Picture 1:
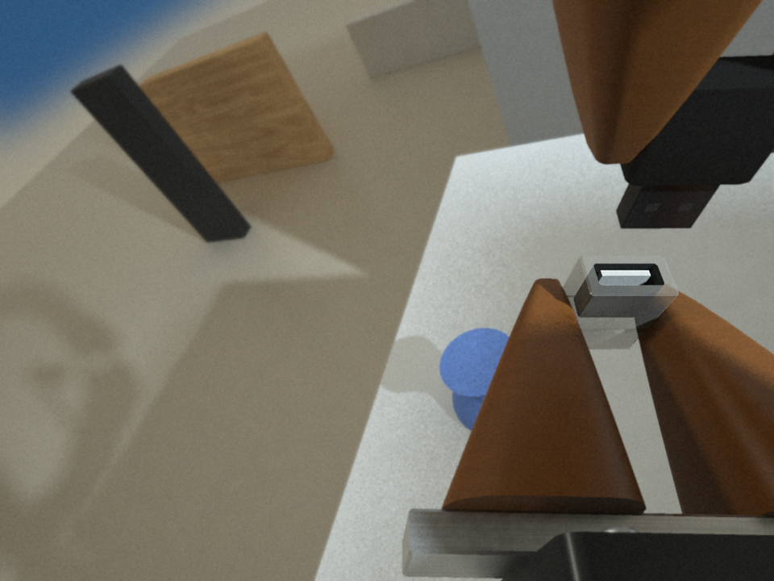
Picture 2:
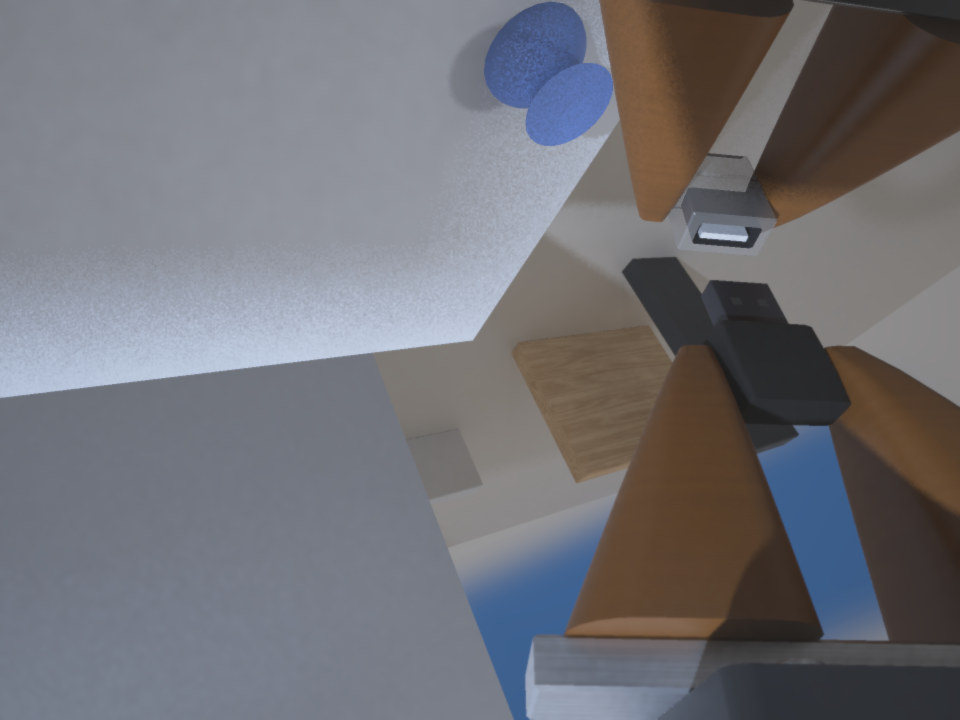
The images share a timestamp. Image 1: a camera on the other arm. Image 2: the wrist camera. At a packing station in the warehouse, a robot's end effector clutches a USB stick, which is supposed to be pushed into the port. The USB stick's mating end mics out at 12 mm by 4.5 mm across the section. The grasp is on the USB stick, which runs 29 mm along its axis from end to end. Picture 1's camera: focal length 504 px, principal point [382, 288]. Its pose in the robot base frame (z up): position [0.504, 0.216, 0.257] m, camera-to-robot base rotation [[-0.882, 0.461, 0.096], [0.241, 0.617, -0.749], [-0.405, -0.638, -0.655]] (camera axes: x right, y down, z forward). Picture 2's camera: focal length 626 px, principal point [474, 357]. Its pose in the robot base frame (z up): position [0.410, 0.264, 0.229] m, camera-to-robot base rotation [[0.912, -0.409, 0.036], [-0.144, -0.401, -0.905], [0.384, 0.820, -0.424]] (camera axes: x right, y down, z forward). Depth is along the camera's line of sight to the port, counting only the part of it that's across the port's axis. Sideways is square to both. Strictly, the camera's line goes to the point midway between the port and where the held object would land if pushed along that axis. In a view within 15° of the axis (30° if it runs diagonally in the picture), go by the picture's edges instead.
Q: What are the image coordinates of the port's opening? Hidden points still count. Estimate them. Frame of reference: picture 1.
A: [628, 274]
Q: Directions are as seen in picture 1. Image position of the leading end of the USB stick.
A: [652, 219]
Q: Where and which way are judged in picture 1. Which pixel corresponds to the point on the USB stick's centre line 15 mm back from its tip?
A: [689, 155]
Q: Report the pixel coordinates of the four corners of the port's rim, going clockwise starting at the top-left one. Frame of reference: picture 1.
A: [592, 263], [656, 263], [665, 285], [599, 285]
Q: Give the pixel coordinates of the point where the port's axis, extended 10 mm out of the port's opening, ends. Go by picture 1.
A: [652, 241]
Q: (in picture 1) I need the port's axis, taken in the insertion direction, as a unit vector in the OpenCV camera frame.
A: [-0.02, 0.56, 0.83]
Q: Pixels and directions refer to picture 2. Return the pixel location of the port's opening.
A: [726, 236]
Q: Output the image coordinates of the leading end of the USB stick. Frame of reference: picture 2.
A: [733, 289]
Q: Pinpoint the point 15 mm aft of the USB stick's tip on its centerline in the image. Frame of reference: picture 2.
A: [761, 347]
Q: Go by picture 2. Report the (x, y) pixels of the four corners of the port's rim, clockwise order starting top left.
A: [700, 222], [763, 228], [751, 248], [691, 243]
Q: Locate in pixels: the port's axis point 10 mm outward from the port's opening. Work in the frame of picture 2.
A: [739, 269]
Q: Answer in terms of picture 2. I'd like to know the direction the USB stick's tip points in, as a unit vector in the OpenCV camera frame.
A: [-0.07, -0.76, 0.65]
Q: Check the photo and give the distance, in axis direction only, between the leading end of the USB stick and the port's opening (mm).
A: 11.9
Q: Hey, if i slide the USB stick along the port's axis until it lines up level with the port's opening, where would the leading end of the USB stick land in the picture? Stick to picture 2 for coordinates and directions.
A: [719, 248]
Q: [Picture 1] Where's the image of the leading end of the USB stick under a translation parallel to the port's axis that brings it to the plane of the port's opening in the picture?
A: [624, 260]
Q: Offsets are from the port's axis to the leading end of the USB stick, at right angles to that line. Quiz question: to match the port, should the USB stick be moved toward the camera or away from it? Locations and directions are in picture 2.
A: Toward it
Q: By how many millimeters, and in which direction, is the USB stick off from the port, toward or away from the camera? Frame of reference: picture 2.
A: 2.7 mm away from the camera
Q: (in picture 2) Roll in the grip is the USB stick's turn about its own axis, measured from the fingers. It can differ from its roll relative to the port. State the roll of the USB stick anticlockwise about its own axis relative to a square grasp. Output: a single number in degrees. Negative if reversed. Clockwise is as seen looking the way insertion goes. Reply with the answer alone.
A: -10
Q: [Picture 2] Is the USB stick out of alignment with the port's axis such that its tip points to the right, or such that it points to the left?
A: left
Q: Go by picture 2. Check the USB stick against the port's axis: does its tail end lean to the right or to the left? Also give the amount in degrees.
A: 4° right
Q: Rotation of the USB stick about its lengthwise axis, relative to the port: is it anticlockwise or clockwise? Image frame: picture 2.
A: clockwise
